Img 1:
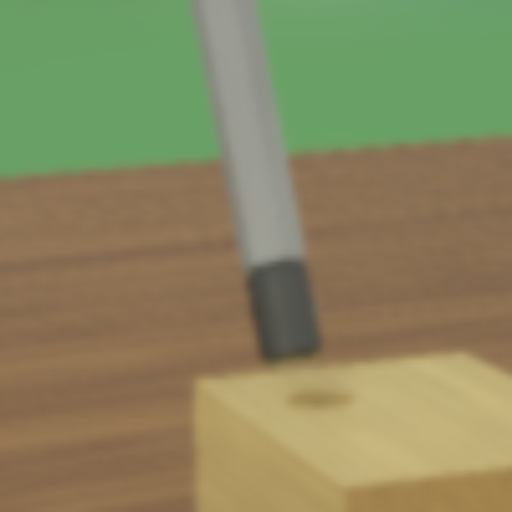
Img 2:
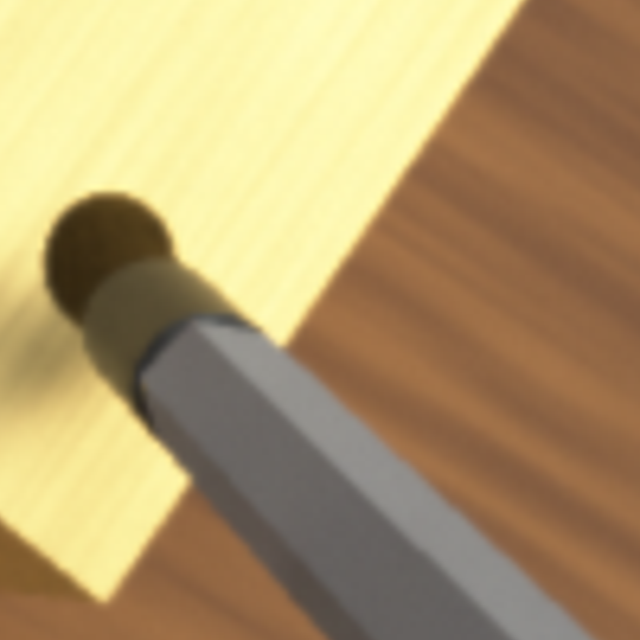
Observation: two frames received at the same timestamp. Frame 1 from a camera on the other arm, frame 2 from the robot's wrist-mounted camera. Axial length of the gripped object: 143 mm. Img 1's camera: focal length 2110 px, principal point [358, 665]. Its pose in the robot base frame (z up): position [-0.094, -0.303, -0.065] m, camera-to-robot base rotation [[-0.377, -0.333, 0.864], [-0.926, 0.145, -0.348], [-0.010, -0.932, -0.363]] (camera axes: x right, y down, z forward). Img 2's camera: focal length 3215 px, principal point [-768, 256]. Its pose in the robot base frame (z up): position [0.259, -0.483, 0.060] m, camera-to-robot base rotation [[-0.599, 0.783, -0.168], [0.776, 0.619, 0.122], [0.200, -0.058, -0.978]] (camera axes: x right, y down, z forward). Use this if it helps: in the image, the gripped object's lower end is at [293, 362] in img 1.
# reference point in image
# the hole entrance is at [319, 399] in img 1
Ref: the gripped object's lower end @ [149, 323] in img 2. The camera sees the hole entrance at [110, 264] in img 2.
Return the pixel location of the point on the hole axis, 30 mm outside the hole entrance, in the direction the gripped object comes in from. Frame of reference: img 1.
[316, 191]
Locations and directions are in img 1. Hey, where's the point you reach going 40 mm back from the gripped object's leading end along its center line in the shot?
[240, 91]
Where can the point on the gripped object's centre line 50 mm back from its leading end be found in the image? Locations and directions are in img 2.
[417, 602]
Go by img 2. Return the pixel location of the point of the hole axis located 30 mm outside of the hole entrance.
[349, 236]
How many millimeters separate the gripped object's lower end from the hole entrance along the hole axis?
5 mm
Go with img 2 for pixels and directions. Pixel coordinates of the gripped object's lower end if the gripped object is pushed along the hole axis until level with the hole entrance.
[113, 326]
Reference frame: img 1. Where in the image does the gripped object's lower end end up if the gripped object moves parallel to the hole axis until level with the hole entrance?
[294, 396]
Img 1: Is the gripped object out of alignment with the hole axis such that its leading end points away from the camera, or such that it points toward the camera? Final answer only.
Toward
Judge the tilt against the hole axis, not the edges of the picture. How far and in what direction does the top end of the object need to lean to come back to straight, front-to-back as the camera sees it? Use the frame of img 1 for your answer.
20° toward the camera
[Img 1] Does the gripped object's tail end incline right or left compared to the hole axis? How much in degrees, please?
Left, 10 deg
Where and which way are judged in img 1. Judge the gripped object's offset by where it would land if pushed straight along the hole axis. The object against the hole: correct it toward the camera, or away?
toward the camera
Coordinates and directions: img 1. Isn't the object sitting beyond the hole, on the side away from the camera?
Yes
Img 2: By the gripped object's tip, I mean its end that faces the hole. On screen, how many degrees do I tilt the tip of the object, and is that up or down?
18°, down
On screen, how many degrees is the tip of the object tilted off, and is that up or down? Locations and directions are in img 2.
18°, up
